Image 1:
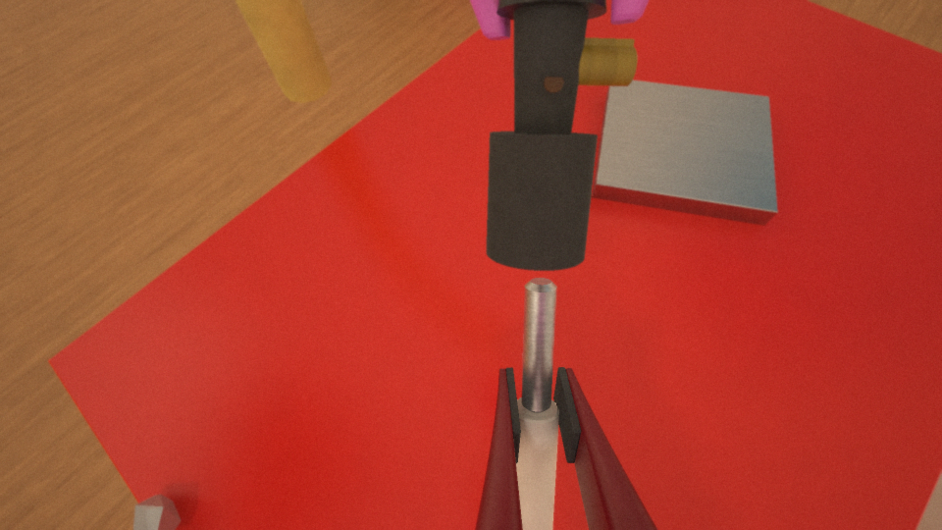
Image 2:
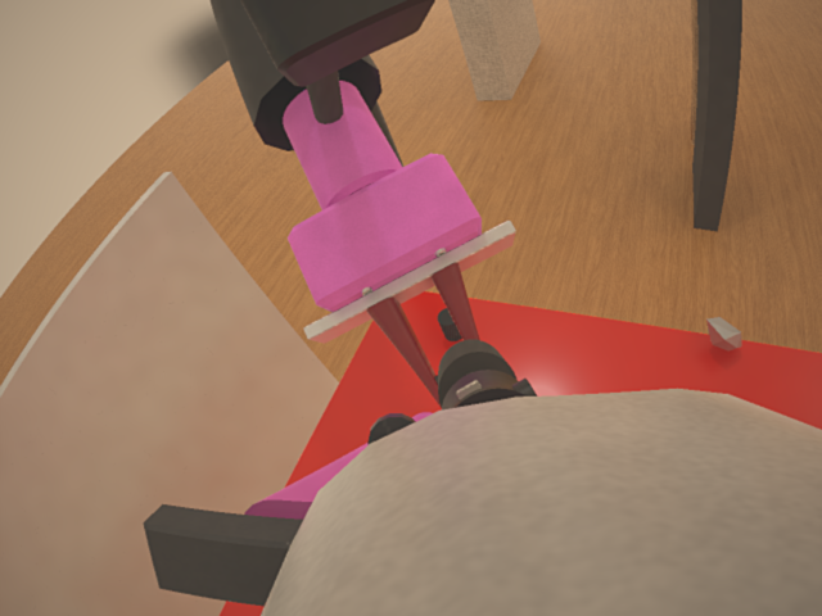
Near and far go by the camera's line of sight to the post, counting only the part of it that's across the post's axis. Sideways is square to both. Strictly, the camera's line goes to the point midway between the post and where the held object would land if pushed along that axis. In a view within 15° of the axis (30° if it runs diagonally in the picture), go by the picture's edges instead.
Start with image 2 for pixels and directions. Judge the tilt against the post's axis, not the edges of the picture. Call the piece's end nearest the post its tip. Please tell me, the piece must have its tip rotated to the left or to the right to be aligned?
To the left.

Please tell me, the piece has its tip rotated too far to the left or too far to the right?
Too far to the right.

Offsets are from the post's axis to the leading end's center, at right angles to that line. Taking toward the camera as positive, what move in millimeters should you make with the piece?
-23.2 mm

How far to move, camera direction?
23.2 mm away from the camera.
